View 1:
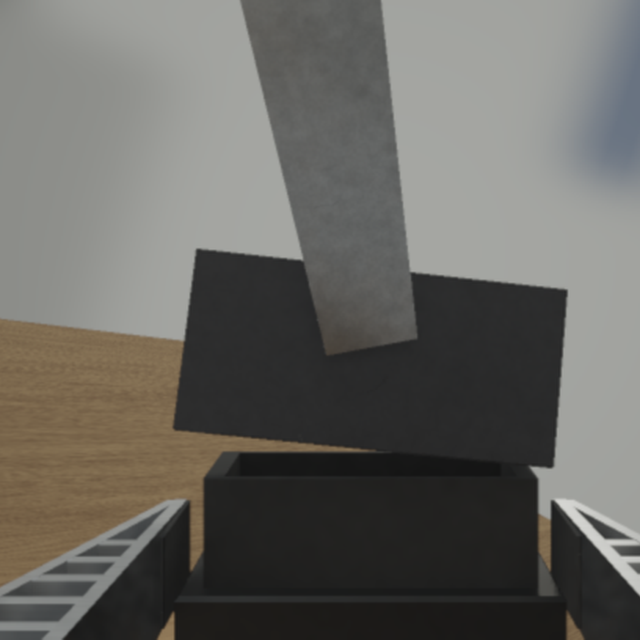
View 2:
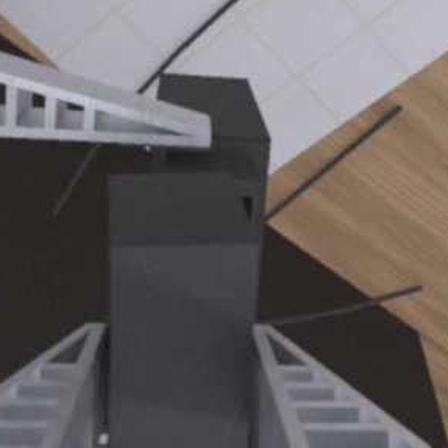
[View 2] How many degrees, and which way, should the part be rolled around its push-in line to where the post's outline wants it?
2.8° clockwise.

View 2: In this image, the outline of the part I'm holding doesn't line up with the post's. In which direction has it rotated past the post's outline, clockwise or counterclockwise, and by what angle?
Counterclockwise, 2.8°.

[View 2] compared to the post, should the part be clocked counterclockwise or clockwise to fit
clockwise

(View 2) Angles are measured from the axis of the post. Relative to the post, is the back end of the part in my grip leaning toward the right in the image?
Yes

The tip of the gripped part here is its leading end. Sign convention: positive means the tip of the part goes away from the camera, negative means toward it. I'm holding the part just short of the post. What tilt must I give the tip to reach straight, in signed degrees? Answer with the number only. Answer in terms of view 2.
6.5

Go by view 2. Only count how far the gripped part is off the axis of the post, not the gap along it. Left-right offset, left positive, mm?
6.5 mm

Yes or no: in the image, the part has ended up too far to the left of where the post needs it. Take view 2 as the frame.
Yes

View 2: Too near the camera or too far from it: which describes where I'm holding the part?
Too near the camera.

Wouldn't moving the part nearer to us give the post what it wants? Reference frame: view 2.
No

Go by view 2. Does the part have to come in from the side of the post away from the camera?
No
